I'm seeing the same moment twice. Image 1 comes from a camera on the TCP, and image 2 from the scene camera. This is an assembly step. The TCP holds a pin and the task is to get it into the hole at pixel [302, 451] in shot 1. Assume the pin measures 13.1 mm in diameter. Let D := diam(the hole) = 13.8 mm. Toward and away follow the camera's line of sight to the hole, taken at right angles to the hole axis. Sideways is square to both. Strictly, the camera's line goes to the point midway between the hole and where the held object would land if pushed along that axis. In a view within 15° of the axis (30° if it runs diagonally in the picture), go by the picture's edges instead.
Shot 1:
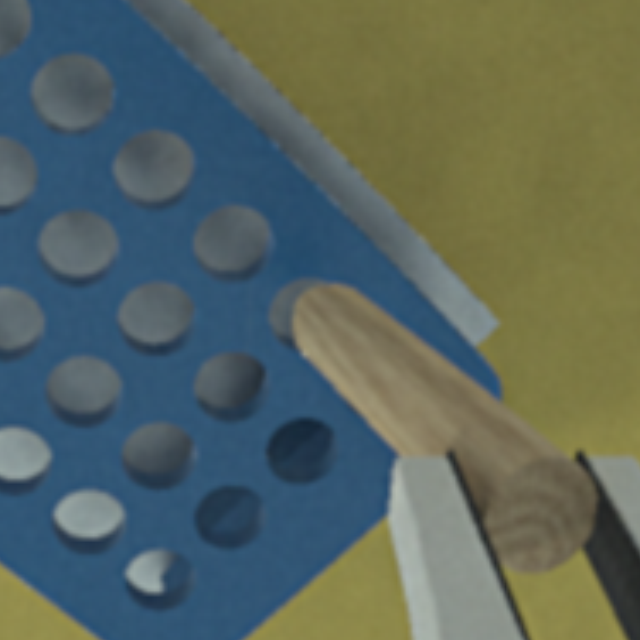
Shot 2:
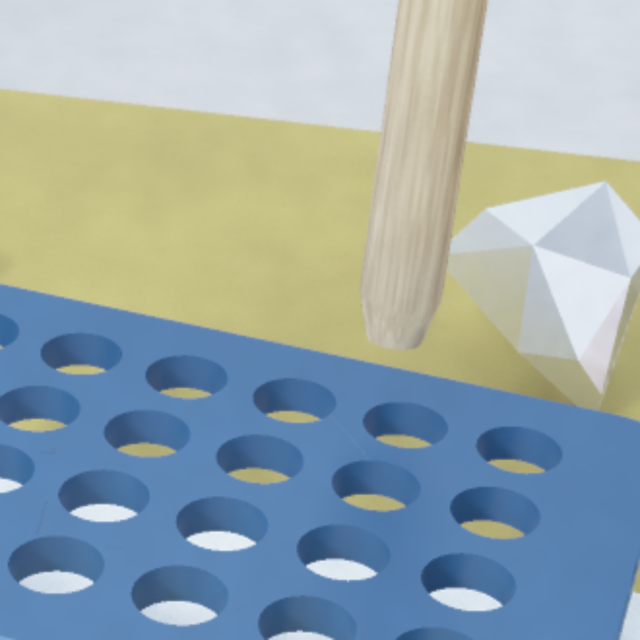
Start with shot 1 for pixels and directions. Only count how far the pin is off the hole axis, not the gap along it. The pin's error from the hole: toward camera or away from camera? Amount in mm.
Toward camera, 29.5 mm.

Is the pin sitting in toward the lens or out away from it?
in

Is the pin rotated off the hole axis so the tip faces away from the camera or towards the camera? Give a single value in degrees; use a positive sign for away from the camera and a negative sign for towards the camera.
3

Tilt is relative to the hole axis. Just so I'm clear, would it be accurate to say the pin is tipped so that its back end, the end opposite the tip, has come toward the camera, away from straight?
Yes

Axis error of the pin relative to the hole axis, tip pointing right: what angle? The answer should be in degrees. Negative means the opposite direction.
-7
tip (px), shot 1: (319, 312)
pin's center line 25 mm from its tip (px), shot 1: (366, 354)
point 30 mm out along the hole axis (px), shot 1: (331, 533)
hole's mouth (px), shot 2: (495, 512)
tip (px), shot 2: (394, 338)
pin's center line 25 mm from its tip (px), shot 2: (415, 189)
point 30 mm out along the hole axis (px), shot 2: (522, 341)
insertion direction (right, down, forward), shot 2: [-0.06, 0.83, 0.55]
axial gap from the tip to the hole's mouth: 1.32 cm
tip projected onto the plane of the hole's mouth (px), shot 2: (386, 408)
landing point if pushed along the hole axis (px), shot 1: (306, 286)

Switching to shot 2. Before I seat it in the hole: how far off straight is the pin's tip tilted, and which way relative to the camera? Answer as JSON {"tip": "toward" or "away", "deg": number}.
{"tip": "toward", "deg": 8}

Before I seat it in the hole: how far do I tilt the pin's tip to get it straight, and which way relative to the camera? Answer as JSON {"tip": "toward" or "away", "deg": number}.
{"tip": "away", "deg": 8}
